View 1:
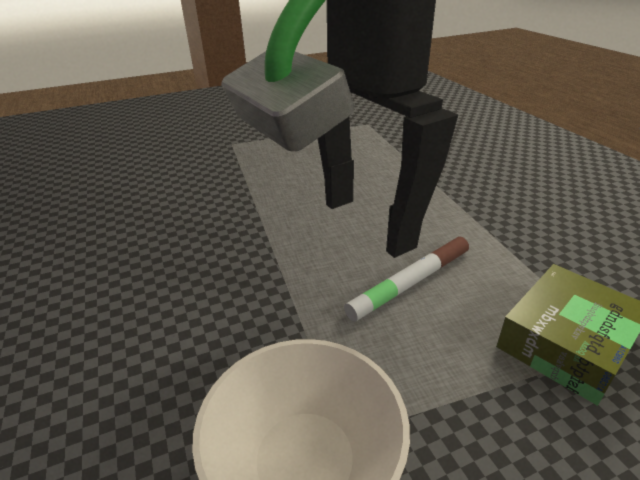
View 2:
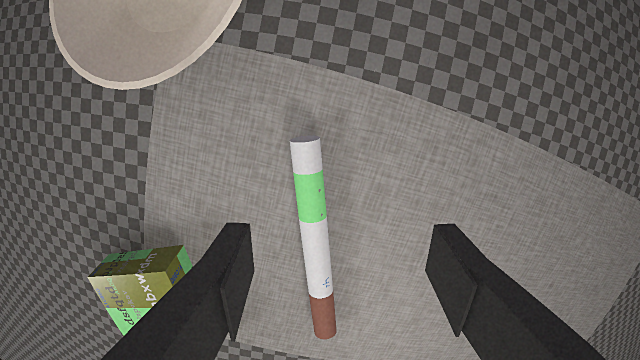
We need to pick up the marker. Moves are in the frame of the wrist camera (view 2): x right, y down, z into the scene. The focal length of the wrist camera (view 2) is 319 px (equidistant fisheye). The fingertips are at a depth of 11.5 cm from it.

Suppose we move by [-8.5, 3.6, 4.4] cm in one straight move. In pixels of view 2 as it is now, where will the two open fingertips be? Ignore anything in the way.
[132, 284] and [238, 296]

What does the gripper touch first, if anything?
Nothing
